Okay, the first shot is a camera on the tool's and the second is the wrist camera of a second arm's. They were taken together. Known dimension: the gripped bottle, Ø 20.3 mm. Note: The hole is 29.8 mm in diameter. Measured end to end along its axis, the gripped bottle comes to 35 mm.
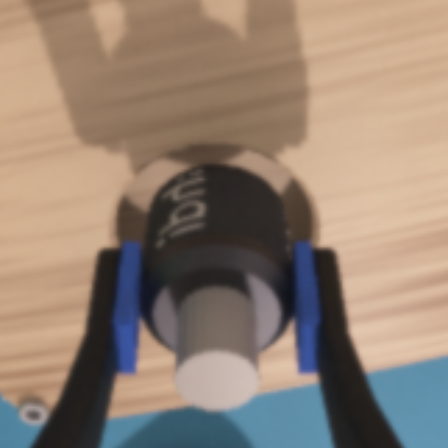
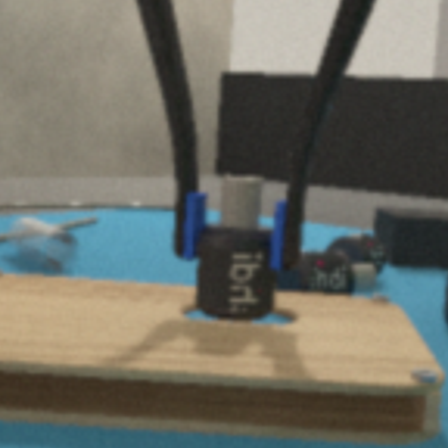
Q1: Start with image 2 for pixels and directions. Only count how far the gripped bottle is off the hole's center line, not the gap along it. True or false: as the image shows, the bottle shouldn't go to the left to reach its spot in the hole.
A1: True

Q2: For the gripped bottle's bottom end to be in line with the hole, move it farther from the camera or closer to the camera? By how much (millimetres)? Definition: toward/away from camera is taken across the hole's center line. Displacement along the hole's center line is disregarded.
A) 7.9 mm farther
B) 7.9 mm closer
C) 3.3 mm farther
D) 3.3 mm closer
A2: C

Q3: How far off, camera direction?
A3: 3.3 mm too close to the camera.
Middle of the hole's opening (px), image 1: (214, 233)
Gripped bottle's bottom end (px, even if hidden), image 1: (217, 214)
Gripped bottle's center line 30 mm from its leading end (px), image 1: (217, 354)
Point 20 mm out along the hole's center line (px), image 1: (214, 321)
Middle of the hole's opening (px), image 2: (239, 312)
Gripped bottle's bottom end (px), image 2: (234, 314)
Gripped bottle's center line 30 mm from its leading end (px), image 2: (241, 197)
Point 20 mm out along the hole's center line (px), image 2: (244, 236)
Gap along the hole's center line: 0.2 mm
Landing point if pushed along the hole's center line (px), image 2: (234, 315)
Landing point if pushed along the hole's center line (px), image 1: (217, 214)

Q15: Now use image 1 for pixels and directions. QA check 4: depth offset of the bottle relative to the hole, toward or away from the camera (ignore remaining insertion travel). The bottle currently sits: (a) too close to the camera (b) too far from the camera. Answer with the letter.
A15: a

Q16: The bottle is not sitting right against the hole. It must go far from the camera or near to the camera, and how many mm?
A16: Far from the camera, by 3.6 mm.
